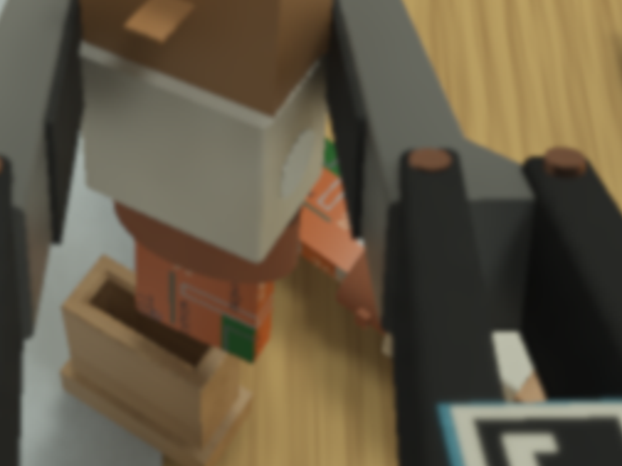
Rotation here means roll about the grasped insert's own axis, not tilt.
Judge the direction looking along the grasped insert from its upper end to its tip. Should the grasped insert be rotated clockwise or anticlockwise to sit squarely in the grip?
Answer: Anticlockwise
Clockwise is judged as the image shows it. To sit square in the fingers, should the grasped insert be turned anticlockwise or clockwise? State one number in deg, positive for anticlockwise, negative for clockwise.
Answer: +30.3
